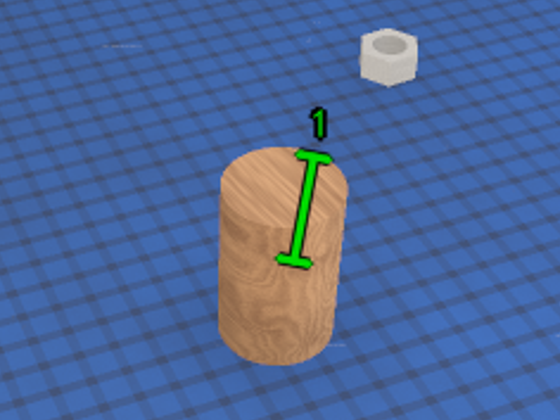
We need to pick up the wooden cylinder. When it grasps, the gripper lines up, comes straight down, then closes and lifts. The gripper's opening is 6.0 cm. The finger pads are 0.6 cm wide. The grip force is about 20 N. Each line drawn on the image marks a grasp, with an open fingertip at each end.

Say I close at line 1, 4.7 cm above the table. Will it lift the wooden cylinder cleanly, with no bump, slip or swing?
No.
